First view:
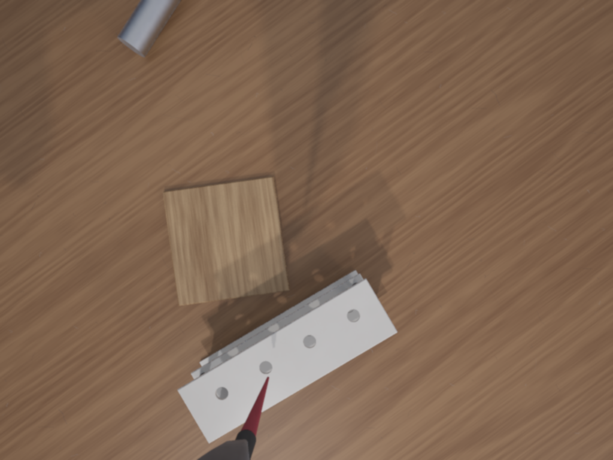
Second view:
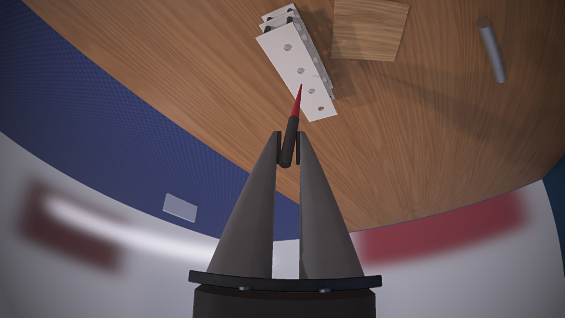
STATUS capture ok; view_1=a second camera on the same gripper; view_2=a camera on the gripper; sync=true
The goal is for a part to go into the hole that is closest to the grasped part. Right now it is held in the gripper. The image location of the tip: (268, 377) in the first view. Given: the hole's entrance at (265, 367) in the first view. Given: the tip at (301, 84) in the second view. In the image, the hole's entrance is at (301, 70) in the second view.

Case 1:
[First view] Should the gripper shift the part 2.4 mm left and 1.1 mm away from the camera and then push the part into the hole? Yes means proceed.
No. Swing the part's back end 3° right and 10° toward the camera, pivoting on its tip. Then make that move, and slide it straight in.
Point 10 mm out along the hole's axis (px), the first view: (263, 374)
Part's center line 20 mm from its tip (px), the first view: (259, 402)
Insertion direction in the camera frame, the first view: [0.00, 0.00, 1.00]
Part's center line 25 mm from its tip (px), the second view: (297, 103)
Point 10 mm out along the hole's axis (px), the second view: (301, 78)
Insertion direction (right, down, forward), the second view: [0.02, -0.85, 0.53]
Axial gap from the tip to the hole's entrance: 14.7 mm
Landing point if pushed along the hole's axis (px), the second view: (301, 73)
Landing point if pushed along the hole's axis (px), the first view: (271, 366)

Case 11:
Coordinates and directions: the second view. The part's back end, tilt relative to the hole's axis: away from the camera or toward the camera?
Toward

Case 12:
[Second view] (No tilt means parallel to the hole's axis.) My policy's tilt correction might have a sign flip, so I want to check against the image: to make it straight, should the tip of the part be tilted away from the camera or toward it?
The tip should be tilted toward the camera.
